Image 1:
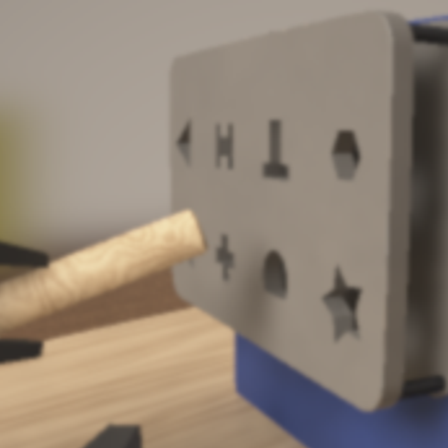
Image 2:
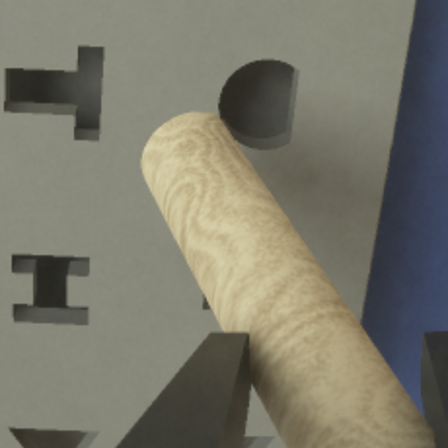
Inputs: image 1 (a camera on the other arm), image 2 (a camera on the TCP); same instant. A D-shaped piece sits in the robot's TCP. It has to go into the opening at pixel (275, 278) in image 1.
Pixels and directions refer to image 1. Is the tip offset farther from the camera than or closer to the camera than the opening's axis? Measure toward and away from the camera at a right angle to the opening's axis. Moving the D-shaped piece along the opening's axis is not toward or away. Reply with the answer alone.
closer
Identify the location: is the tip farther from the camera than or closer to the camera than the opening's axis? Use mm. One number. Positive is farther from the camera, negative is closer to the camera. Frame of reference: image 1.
-1.5
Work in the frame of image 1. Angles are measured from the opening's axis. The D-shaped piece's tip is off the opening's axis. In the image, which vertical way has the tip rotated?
Up
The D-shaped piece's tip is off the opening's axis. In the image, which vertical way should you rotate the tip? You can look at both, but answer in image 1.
Down
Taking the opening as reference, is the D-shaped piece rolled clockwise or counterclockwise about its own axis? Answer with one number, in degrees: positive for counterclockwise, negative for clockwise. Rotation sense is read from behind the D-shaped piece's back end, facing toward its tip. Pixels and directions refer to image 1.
7
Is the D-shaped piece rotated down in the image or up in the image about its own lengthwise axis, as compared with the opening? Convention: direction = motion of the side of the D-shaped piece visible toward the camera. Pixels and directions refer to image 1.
up
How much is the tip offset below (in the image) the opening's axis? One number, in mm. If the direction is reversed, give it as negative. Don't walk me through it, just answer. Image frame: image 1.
-16.0
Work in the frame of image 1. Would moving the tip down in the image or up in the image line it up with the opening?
down
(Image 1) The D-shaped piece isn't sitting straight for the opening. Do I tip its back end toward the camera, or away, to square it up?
Toward
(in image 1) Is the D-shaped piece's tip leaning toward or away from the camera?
It's leaning toward the camera.
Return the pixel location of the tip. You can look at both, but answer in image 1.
[201, 235]
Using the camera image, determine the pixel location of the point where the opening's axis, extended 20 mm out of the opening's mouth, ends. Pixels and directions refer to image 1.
[218, 284]
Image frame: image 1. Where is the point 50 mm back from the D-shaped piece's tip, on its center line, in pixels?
[52, 292]
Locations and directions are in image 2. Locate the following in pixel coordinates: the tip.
[188, 152]
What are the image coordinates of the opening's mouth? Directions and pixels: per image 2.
[266, 105]
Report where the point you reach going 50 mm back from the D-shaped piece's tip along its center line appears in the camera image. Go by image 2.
[307, 350]
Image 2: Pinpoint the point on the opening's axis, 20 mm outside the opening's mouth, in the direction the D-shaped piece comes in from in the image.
[277, 140]
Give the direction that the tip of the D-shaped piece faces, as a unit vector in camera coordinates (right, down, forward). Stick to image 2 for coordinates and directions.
[-0.43, -0.61, 0.67]
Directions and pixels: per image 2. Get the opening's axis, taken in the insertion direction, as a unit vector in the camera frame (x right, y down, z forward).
[-0.17, -0.45, 0.87]
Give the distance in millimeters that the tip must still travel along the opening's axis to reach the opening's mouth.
24.9 mm
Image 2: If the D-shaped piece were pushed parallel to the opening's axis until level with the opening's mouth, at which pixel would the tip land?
[185, 107]
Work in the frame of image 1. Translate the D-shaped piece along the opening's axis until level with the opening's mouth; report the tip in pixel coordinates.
[273, 229]
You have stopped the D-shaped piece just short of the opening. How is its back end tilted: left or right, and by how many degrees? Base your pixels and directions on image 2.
Right, 14°
